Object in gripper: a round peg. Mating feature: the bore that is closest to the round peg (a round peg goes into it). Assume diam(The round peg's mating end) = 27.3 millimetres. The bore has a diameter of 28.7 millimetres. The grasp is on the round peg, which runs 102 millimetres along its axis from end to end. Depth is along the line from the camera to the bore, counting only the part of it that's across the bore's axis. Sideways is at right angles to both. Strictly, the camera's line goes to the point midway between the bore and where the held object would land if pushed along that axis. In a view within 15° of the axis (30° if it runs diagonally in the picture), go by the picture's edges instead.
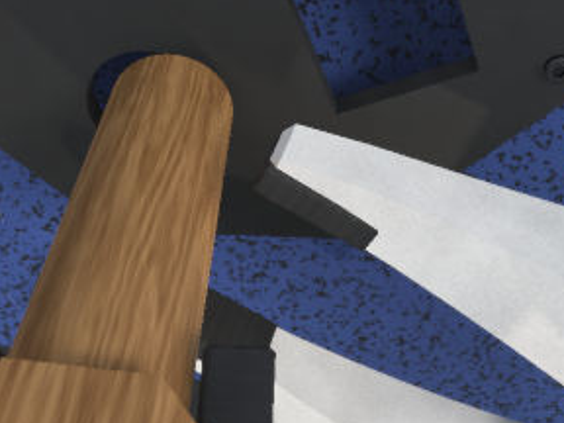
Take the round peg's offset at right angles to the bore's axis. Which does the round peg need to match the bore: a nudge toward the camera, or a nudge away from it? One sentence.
It needs a nudge away from the camera.

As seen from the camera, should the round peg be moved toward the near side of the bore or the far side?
far

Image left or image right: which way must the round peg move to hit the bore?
Image left

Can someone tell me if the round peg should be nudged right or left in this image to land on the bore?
It should be nudged left.

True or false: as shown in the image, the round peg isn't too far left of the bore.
True
